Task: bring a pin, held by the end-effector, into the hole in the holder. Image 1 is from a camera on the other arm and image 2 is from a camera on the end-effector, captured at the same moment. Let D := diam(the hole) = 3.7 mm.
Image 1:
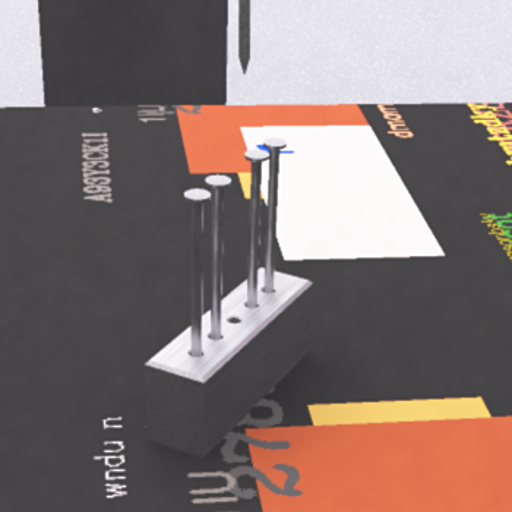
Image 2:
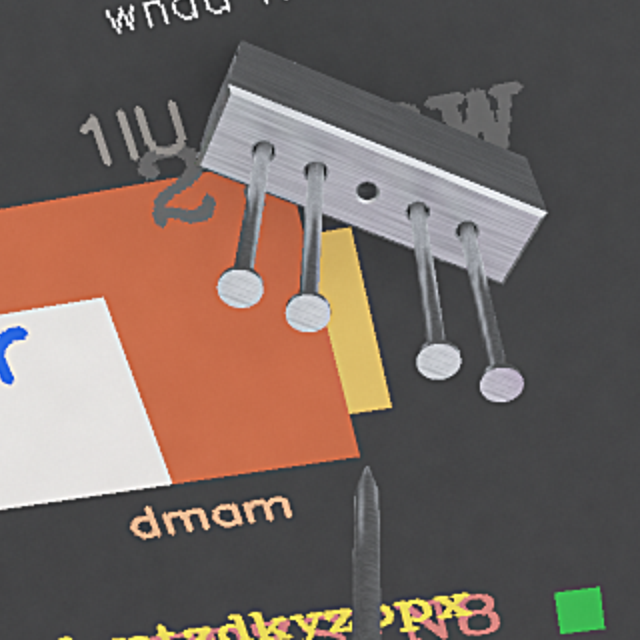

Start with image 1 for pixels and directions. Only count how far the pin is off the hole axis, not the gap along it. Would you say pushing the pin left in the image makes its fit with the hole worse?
No
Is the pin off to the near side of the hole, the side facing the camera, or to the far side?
near
